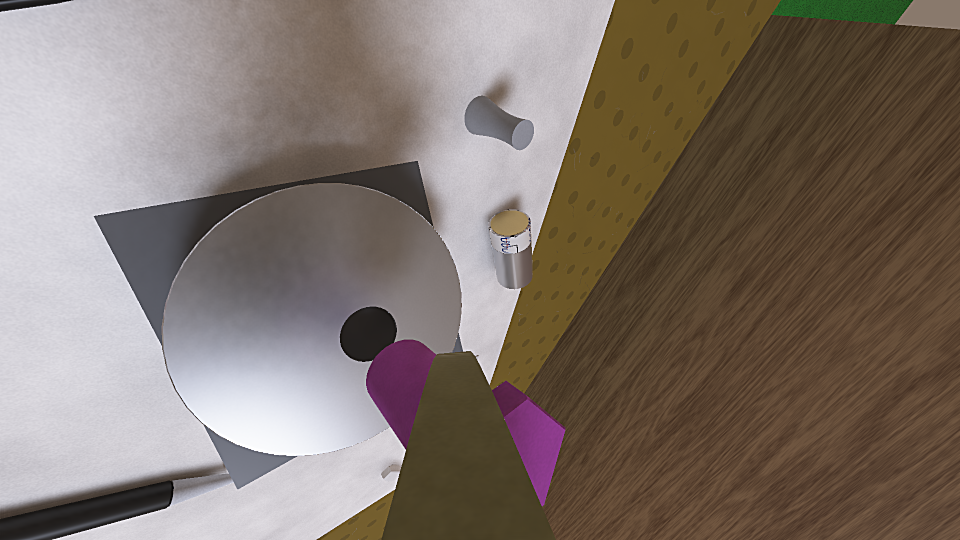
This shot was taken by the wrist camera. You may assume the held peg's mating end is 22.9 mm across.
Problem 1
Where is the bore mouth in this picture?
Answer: [369, 334]

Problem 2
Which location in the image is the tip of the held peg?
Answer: [401, 372]

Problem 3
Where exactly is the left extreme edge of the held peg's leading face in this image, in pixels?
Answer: [366, 382]

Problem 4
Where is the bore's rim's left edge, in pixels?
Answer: [339, 340]

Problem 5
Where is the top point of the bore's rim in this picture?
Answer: [368, 306]

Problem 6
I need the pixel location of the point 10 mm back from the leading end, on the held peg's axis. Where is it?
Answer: [414, 387]

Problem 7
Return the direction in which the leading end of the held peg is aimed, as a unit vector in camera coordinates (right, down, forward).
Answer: [-0.59, -0.22, 0.78]

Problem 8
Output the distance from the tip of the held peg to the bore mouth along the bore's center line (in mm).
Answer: 34.4

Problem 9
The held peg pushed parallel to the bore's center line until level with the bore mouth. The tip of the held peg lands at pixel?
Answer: [369, 340]

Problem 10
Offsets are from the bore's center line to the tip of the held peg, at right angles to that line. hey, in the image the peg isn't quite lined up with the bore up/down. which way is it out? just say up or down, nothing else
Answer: down

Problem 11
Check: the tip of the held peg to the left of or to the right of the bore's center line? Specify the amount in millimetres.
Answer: 0.3 mm left

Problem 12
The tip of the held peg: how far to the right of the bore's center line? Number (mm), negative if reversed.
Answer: -0.3

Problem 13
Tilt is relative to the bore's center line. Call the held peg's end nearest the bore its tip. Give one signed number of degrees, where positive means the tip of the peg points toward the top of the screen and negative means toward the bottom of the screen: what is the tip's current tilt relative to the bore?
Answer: 5.3

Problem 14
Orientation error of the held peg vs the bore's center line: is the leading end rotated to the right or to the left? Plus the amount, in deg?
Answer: 1.8° left

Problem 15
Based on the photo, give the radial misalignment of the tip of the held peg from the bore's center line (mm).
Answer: 2.8
